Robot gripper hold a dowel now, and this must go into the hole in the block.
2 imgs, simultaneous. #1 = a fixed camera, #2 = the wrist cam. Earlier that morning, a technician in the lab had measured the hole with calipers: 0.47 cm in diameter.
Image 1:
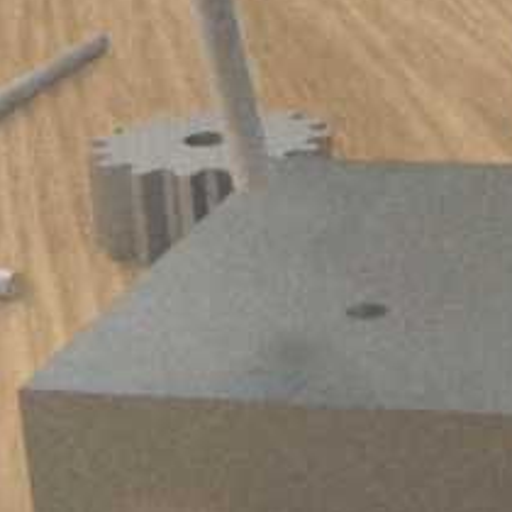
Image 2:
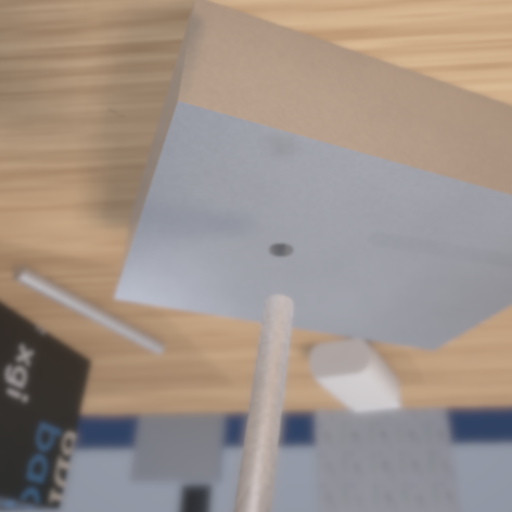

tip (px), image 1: (253, 181)
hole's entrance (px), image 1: (367, 311)
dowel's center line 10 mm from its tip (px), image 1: (232, 92)
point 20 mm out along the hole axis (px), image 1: (355, 131)
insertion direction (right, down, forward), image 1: [0.04, 0.94, 0.35]
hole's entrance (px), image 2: (280, 250)
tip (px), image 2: (279, 302)
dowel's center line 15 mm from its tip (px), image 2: (266, 400)
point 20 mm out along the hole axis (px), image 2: (279, 358)
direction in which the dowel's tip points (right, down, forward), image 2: [0.09, -0.73, 0.67]
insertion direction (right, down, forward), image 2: [0.00, -0.83, 0.56]
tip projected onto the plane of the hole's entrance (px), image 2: (281, 216)
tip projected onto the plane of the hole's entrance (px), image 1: (265, 320)

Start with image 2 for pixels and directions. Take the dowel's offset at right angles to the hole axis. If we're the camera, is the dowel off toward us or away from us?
toward us

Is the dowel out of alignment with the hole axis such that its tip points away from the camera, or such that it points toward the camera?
away

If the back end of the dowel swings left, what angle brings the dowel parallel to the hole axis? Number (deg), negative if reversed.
-5

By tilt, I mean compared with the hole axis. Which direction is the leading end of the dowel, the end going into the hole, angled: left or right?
right

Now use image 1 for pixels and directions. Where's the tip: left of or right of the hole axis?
left

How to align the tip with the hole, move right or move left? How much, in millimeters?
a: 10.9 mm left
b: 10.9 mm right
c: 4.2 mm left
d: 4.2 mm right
b

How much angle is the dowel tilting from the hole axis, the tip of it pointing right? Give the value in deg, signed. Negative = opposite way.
8
